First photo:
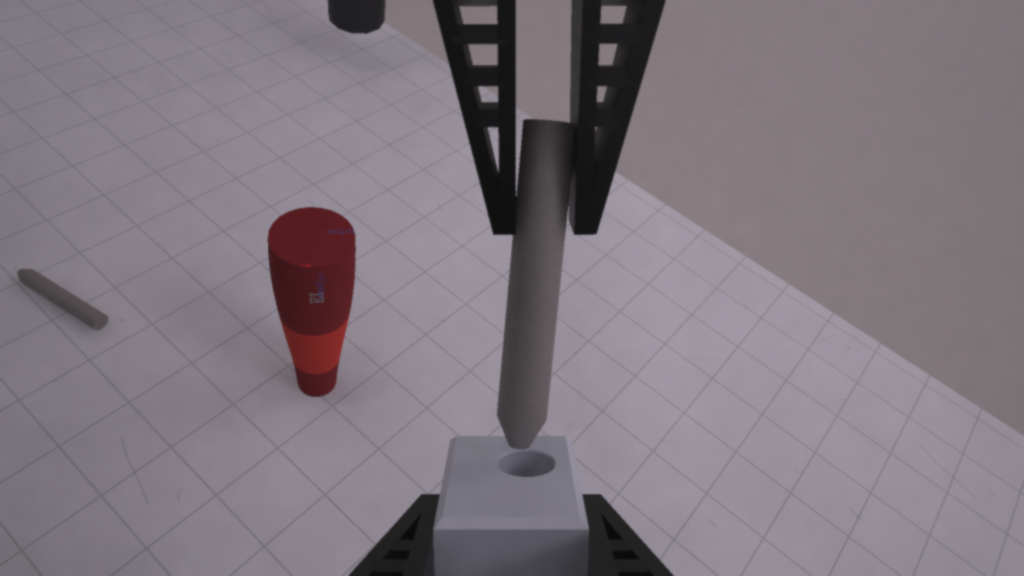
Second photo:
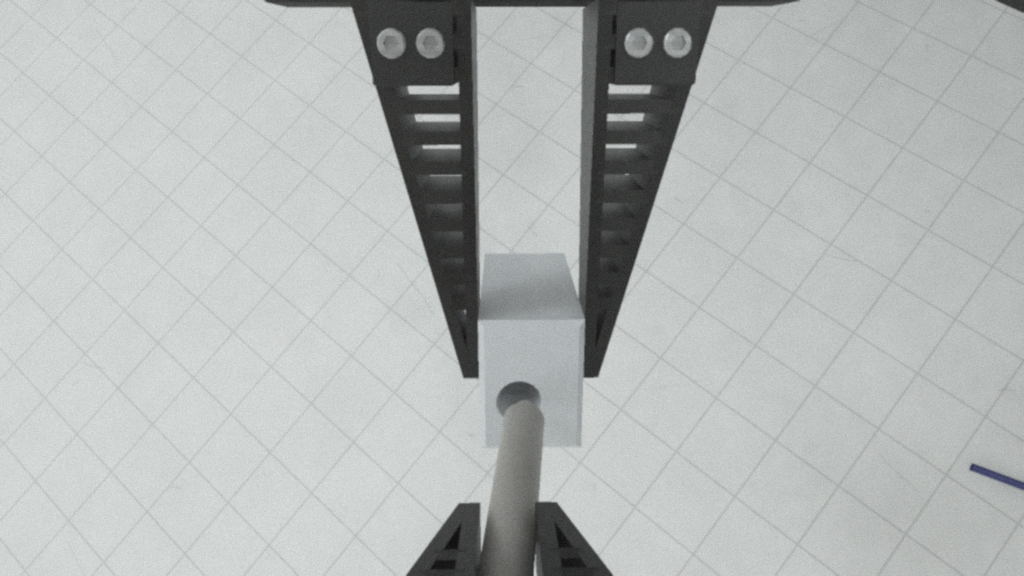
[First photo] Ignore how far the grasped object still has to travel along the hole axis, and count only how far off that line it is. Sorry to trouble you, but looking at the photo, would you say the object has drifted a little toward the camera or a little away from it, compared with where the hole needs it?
toward

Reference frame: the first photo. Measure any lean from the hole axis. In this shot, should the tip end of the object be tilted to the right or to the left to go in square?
It should be tilted to the right.

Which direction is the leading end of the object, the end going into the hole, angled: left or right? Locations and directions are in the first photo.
left

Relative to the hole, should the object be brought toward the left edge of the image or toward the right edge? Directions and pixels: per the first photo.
It should be brought toward the right edge.

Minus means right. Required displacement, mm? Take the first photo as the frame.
-1.4 mm

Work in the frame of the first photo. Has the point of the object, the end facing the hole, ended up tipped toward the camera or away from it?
Toward the camera

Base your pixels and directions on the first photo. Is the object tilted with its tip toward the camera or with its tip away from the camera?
It's tilted 4.6° with its tip toward the camera.

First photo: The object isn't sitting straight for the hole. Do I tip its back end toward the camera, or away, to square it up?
Toward
